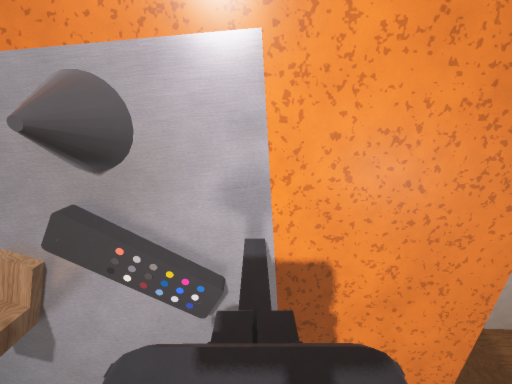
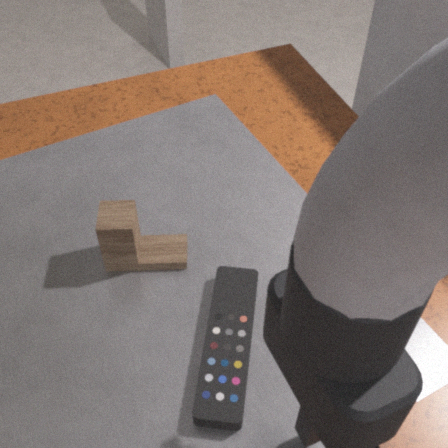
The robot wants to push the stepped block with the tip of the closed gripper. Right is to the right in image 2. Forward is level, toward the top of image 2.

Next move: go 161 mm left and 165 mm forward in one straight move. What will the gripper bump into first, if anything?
The remote
